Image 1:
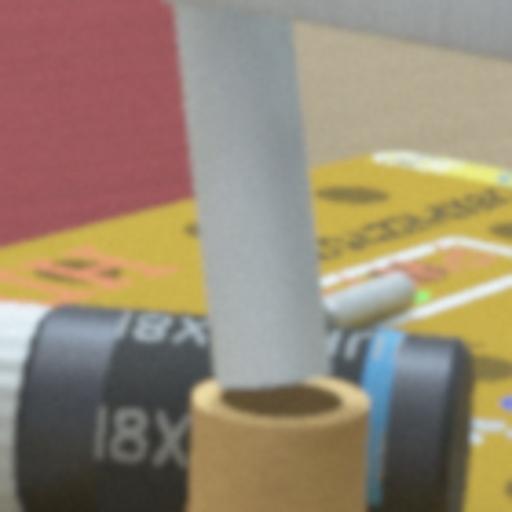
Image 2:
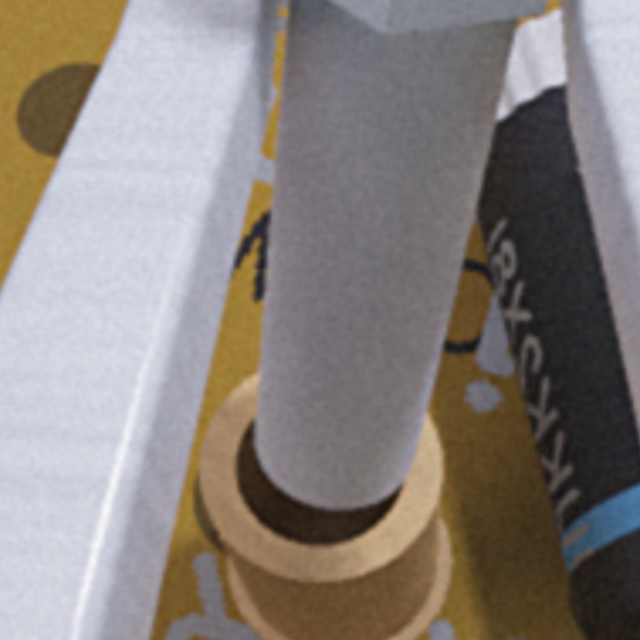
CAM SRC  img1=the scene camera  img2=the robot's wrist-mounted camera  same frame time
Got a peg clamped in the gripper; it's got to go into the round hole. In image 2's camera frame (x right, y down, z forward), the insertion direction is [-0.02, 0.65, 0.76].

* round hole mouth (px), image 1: (281, 399)
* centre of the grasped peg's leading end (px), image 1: (273, 379)
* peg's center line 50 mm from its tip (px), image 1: (238, 62)
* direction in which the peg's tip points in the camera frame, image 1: [0.11, 0.99, 0.01]
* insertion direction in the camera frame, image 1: [-0.05, 0.98, 0.20]
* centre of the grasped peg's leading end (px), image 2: (336, 440)
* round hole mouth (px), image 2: (320, 465)
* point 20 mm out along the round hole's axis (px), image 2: (307, 396)
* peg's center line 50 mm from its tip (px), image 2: (387, 111)
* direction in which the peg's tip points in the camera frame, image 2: [-0.14, 0.79, 0.60]
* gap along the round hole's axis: 2.4 mm
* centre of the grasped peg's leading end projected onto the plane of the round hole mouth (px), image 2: (337, 447)
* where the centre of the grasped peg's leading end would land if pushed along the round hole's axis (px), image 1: (273, 393)

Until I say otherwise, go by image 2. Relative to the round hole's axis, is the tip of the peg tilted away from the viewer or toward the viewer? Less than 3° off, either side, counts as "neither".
toward

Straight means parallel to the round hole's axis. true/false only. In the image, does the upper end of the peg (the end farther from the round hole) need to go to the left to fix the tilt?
true

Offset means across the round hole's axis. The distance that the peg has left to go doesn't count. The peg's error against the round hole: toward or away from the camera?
Away

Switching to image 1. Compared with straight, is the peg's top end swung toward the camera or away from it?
The top end is swung away from the camera.

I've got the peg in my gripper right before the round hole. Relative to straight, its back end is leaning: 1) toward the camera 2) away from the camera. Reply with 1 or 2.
2
